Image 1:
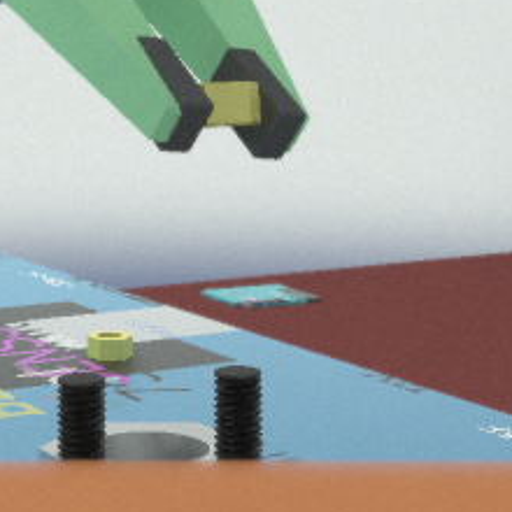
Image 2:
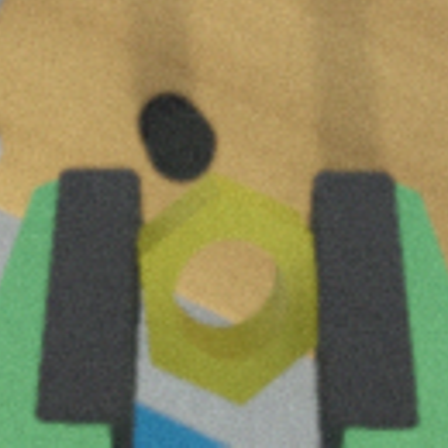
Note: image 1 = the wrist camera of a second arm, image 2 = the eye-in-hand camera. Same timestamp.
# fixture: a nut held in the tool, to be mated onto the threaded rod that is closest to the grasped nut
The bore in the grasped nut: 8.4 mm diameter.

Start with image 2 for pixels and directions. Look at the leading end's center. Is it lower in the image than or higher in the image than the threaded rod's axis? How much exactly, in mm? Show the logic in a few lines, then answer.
Leading end at [222, 268], threaded rod at [182, 146]
Gap along the axis ≈ 39.4 mm
Pushed straight on, it lands at [182, 191]
Its miss has a component of 45.6 px down in the image
Scale that way ≈ 9.96 px/mm
Offset = 45.6 / 9.96 = 4.6 mm
Answer: lower, 4.6 mm
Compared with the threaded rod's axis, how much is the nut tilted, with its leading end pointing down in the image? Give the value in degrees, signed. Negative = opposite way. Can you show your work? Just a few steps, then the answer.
Leading end at [222, 268]
10 mm back along its center line: [236, 315]
If it were straight, that would be at [237, 297]
The difference has a component of 18.4 px down in the image
At about 15.5 px/mm, that's 18.4 / 15.5 = 1.2 mm
Its back end leans asin(1.2 / 10) = 7° that way, so its leading end points up in the image
Answer: -7
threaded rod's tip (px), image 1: [237, 370]
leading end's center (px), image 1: [218, 126]
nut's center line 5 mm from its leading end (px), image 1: [215, 96]
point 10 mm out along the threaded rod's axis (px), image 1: [237, 308]
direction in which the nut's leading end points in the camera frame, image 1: [0.07, 0.99, -0.10]
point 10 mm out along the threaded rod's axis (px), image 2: [189, 157]
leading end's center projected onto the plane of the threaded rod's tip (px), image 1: [219, 365]
